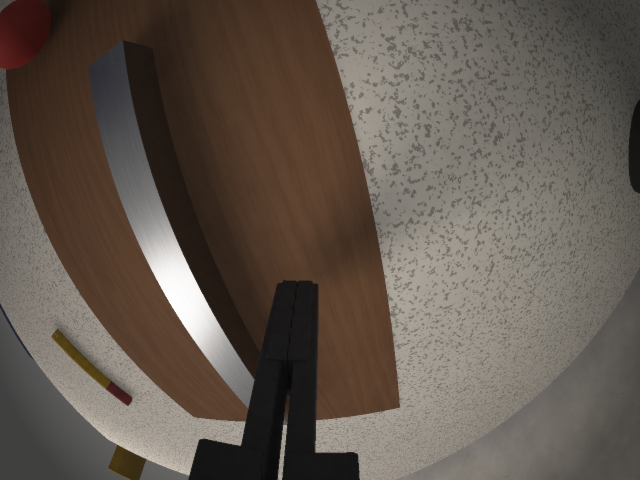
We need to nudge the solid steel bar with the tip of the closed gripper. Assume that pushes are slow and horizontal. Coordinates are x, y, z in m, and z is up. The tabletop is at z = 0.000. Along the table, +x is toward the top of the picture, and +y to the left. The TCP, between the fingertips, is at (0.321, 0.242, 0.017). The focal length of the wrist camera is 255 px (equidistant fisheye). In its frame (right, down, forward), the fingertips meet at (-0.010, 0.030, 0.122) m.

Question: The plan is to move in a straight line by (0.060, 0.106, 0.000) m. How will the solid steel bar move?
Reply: It slides, and turns counterclockwise by about 20° (seen from above).

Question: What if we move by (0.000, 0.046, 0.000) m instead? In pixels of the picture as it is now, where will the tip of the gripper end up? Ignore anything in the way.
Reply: (211, 297)

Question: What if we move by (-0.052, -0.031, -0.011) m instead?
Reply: (351, 349)

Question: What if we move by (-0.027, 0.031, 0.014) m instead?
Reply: (241, 354)

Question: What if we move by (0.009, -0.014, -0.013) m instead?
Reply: (326, 272)

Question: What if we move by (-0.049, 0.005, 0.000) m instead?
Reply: (294, 360)
